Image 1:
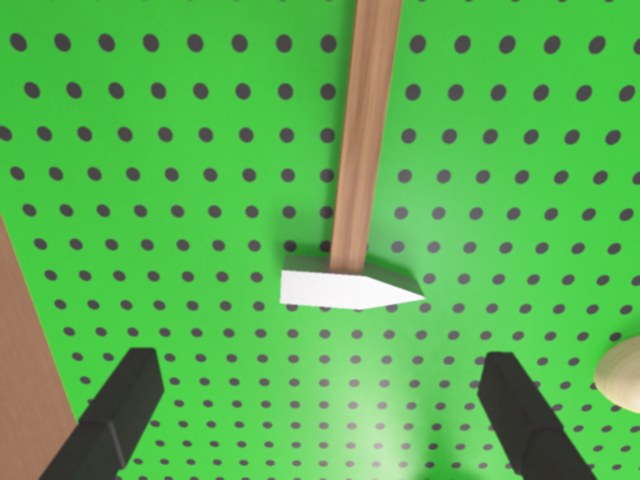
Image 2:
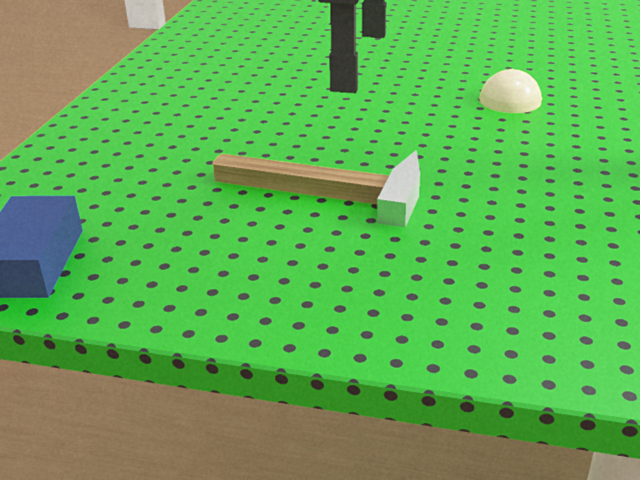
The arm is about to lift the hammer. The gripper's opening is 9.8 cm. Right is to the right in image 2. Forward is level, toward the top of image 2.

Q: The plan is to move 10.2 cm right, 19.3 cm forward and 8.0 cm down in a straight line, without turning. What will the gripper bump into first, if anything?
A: Nothing
